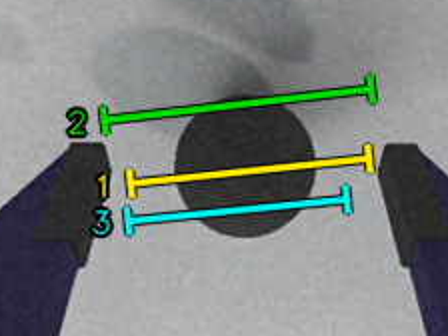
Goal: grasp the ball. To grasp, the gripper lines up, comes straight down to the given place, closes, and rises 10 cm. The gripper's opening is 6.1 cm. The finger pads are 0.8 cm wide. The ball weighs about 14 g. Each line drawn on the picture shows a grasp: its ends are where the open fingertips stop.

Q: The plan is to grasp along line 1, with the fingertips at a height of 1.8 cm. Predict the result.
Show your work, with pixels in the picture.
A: Open fingertips: [130, 183] and [368, 158]
Way in: clear.
The fingers overlap it by 1.7 cm from their tips.
Width at the pads: 3.4 cm
Once gripped, the pads press on it about 10° from head-on.
Weight: about 14 g
Center of mass: [245, 164], 0.2 cm horizontally from the middle of where it's gripped
The pads can hold that.
Answer: It's held firmly, and lifts cleanly.
